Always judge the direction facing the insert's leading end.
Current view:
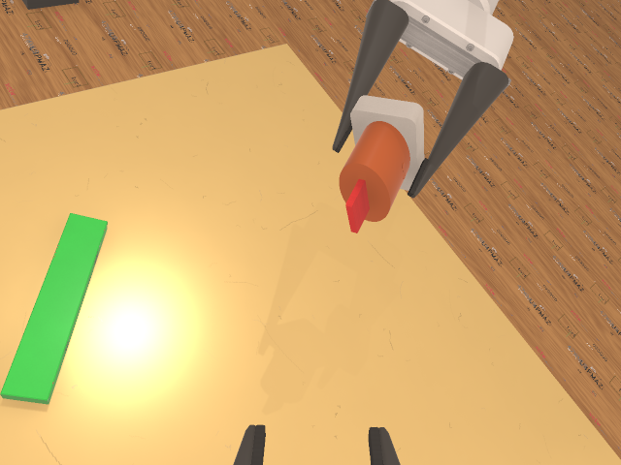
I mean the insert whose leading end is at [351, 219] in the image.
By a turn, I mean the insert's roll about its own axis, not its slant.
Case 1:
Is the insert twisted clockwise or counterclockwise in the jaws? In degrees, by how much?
counterclockwise, 30°

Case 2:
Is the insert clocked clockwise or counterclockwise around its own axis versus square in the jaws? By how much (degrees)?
counterclockwise, 30°
